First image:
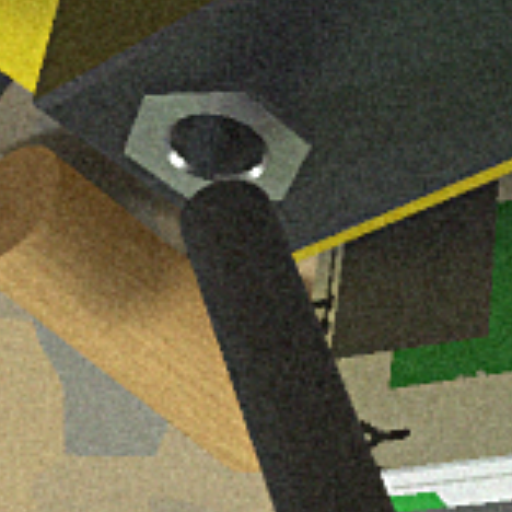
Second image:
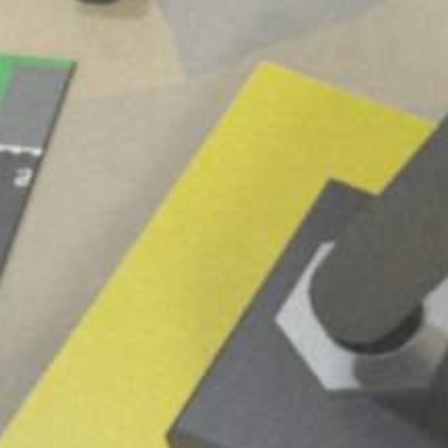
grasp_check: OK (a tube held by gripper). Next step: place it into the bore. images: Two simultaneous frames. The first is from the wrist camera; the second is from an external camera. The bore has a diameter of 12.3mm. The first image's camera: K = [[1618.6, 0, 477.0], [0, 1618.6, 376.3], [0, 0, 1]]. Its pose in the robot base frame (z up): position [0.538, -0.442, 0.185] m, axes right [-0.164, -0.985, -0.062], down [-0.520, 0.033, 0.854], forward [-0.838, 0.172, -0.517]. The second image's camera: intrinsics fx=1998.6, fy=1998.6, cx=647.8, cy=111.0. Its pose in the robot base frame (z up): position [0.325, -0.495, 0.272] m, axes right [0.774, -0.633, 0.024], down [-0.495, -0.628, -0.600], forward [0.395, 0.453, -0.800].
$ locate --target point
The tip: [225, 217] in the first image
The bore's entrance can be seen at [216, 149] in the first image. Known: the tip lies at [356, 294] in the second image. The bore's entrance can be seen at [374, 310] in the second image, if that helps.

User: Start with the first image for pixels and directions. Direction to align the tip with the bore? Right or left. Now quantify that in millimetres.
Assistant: Left, 3 mm

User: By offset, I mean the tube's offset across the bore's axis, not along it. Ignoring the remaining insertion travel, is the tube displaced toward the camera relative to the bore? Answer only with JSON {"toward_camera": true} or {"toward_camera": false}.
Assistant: {"toward_camera": false}

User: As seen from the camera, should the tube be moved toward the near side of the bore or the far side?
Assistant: near

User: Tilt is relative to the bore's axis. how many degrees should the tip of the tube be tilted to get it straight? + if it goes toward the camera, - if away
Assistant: +17°

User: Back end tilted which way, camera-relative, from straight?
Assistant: Toward the camera.

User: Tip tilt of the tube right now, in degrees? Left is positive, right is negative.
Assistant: +19°
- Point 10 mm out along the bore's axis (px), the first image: [204, 212]
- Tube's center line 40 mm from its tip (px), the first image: [310, 445]
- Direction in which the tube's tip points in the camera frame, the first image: [-0.33, -0.69, 0.64]
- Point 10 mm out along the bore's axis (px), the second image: [367, 267]
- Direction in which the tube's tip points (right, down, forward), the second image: [-0.38, 0.34, 0.86]
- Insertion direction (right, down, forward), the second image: [-0.02, 0.60, 0.80]
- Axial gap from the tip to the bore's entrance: 9 mm
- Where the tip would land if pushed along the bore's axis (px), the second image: [363, 331]
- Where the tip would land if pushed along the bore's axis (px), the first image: [235, 162]
